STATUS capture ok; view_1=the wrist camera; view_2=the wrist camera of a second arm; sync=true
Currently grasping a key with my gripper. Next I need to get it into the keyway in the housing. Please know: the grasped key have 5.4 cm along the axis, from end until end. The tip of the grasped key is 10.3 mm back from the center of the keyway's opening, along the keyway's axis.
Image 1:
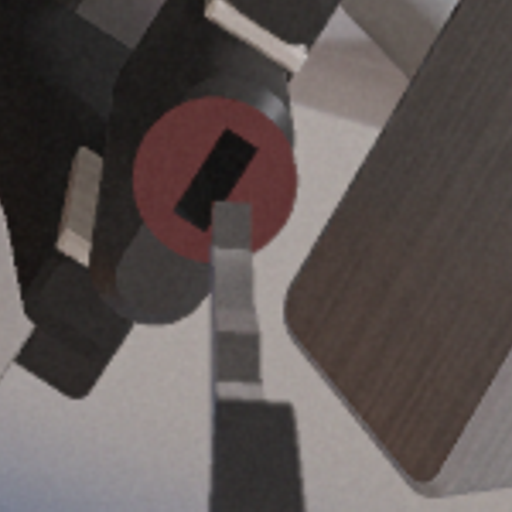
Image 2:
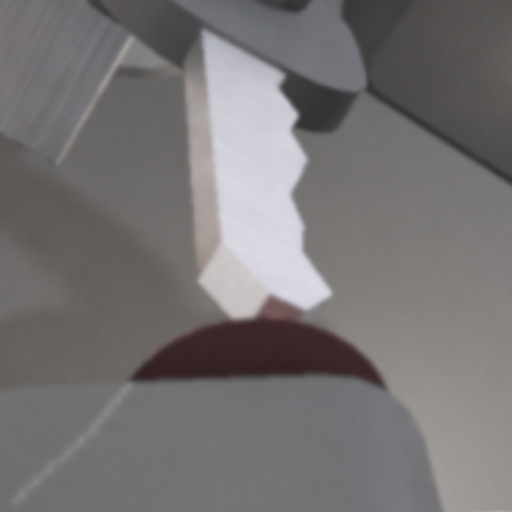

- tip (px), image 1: (229, 224)
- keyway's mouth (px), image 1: (215, 179)
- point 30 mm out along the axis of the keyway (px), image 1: (220, 419)
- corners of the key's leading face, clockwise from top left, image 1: (212, 207), (248, 209), (246, 240), (210, 238)
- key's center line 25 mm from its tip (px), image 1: (238, 450)
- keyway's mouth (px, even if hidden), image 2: (252, 440)
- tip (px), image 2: (275, 320)
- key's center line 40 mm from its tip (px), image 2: (234, 28)
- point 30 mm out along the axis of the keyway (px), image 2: (221, 150)
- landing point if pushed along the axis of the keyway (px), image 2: (292, 440)
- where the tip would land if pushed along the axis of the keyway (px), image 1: (227, 159)
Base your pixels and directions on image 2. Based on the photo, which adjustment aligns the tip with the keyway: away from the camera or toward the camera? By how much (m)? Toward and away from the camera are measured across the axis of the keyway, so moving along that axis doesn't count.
0.000 m
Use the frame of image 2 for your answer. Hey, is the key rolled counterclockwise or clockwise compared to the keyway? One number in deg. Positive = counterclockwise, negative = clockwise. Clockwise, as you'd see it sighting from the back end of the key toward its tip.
29
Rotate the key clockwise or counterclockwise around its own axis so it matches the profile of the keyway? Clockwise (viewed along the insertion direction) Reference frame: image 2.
clockwise
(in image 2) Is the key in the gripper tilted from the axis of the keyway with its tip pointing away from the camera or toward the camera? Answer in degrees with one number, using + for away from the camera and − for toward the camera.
0
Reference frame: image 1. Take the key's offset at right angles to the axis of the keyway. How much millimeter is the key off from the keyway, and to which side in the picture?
1 mm to the right
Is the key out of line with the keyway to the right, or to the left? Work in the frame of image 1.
right
